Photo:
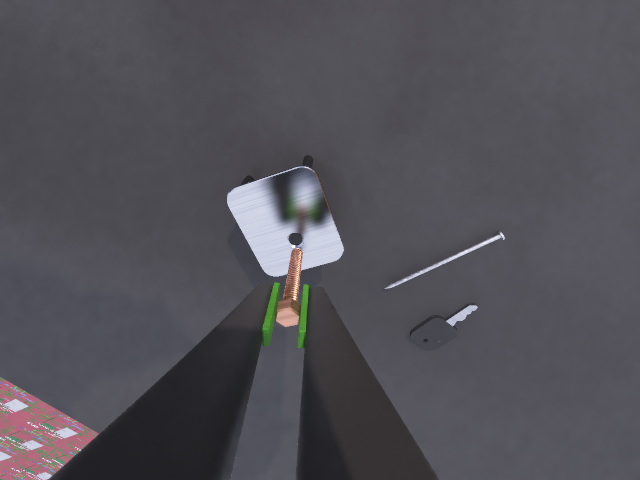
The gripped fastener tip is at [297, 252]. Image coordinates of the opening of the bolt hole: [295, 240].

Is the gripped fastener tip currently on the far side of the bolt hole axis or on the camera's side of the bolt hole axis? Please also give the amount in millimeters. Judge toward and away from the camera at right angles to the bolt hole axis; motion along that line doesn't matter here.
far side, 6 mm
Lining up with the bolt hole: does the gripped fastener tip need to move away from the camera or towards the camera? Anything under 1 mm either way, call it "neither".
towards
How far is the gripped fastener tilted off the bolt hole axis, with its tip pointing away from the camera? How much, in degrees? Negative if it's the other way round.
-1
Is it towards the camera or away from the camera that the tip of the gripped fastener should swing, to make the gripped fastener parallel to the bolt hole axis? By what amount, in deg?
away, 1 degree
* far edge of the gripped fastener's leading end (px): [296, 257]
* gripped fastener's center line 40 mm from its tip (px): [288, 310]
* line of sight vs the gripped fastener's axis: 35 degrees
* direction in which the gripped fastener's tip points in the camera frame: [0.02, -0.53, 0.85]
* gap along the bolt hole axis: 2 mm
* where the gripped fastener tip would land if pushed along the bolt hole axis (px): [297, 250]
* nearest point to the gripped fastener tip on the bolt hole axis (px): [295, 242]
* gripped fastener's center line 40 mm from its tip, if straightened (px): [288, 309]
